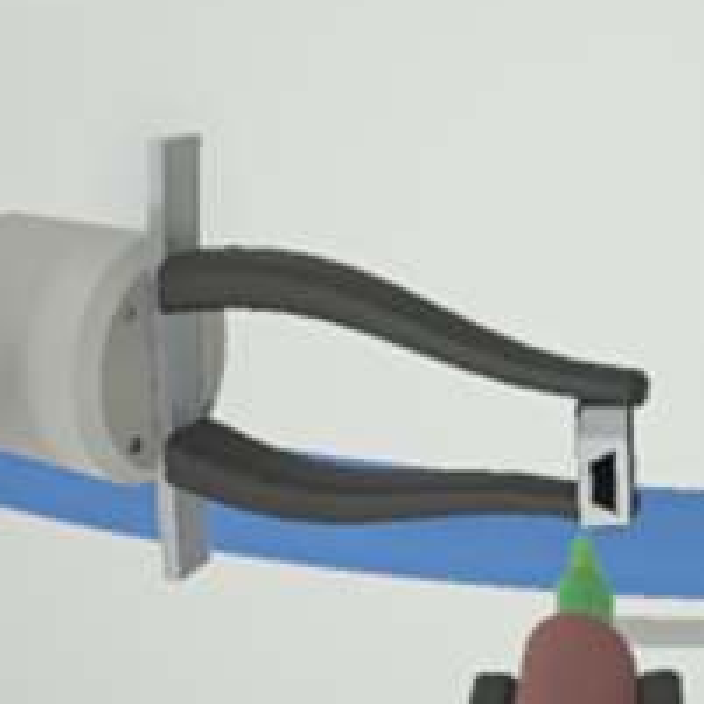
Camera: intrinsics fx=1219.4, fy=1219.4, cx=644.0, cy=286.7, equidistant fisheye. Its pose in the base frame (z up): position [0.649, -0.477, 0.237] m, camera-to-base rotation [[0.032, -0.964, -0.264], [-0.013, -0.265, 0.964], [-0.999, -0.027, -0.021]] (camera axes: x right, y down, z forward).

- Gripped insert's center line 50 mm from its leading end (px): [578, 696]
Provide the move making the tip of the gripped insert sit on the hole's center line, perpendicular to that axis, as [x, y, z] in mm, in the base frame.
[2.5, 0.1, -2.2]
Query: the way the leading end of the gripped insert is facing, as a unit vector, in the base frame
[-0.06, 1.00, 0.00]
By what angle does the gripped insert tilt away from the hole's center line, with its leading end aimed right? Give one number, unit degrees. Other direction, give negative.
0
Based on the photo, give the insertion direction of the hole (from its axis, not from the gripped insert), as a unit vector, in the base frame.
[-0.06, 1.00, 0.00]
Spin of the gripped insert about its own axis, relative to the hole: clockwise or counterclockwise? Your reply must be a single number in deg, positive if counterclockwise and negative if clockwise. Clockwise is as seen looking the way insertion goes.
+17
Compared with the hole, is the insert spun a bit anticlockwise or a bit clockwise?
anticlockwise
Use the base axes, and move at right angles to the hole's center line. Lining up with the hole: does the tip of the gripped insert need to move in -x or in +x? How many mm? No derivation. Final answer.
+x, 2.5 mm
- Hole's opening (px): [603, 483]
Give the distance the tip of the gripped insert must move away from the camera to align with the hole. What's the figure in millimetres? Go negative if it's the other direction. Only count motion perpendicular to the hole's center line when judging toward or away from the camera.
-2.6
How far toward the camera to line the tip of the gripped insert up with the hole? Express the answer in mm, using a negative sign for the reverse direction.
+2.6
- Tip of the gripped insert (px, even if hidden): [588, 554]
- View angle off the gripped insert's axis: 25 deg
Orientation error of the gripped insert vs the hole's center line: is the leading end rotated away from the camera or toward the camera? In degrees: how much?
0 deg
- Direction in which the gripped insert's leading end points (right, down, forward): [-0.01, -0.21, 0.98]
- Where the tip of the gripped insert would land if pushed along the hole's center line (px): [592, 494]
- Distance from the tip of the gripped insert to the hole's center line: 3.3 mm
